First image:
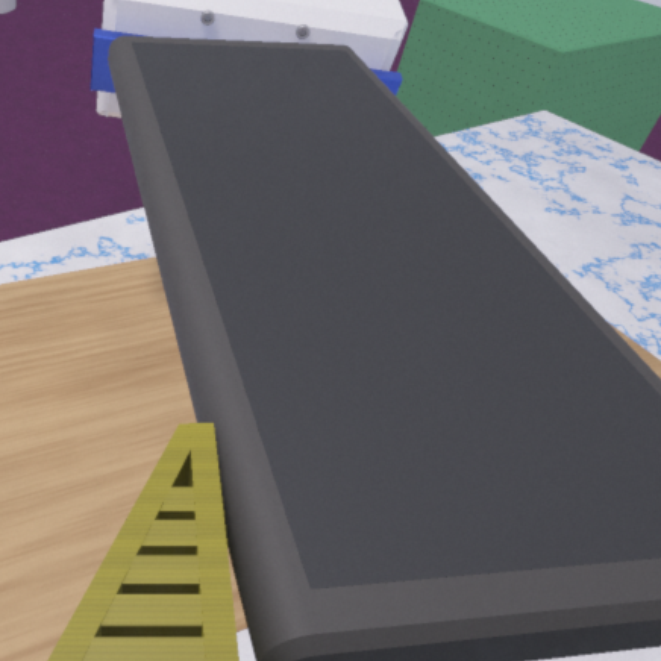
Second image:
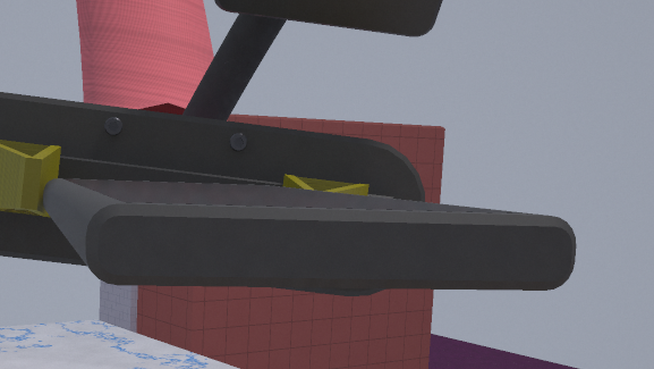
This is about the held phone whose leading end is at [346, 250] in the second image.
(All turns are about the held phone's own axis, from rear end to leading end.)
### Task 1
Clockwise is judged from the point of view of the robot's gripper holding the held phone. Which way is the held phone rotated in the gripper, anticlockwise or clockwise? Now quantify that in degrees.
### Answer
5° clockwise
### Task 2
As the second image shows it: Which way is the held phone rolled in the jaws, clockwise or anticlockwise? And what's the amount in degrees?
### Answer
5° anticlockwise
